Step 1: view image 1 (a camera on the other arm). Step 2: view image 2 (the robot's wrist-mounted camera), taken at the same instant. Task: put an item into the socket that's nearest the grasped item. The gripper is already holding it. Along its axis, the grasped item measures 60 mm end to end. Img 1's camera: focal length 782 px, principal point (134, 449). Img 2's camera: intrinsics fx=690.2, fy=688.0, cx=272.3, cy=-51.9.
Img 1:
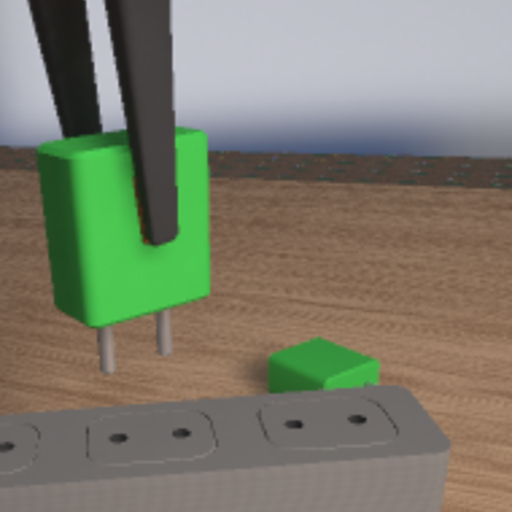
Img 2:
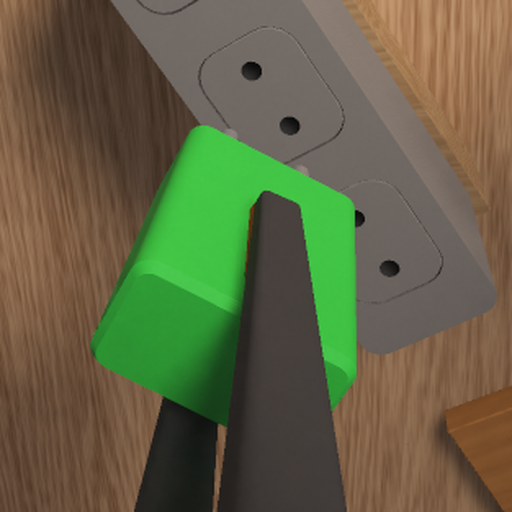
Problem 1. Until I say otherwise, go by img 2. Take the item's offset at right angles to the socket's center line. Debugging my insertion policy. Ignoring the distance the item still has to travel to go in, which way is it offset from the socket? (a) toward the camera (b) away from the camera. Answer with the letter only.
b
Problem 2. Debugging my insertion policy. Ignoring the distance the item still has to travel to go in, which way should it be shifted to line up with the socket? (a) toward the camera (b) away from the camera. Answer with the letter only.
a
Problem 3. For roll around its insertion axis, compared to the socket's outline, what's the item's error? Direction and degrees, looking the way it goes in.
Counterclockwise 30°
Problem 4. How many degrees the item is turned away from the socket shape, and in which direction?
30° counterclockwise
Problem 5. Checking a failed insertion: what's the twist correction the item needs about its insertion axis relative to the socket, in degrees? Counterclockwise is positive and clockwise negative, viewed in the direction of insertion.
-30°
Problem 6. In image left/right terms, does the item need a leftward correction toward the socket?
Yes
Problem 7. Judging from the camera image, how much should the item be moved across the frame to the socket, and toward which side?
1 mm toward the left
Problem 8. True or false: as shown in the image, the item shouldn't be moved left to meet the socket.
False
